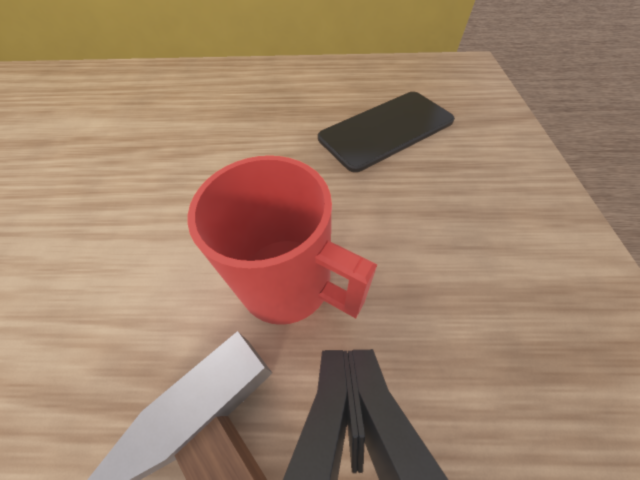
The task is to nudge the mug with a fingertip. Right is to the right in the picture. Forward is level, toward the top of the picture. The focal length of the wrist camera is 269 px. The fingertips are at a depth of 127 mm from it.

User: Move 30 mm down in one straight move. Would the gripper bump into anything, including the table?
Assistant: No

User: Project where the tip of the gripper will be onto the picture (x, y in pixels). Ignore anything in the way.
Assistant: [344, 373]
